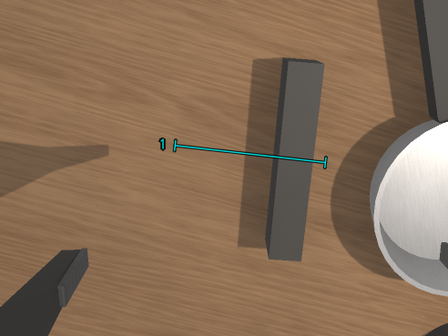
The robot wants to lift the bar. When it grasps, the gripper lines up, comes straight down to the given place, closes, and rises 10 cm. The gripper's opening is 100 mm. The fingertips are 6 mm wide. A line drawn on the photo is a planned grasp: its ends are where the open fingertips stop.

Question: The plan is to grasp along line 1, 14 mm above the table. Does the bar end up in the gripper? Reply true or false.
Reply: true
